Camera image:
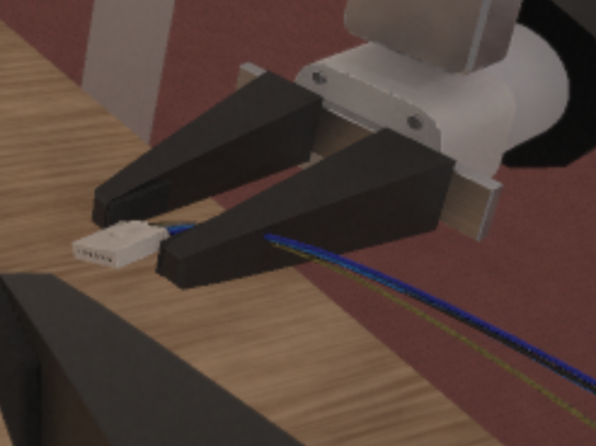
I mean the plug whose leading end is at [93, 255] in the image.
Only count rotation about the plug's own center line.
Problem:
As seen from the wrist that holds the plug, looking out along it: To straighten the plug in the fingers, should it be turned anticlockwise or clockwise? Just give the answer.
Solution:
anticlockwise

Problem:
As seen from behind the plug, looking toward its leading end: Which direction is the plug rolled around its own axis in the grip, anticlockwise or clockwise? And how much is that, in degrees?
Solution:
clockwise, 27 degrees

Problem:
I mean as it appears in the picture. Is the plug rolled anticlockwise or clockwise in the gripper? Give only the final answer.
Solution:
anticlockwise

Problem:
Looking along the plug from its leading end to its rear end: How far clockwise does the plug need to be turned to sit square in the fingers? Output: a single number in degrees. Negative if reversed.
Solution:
27
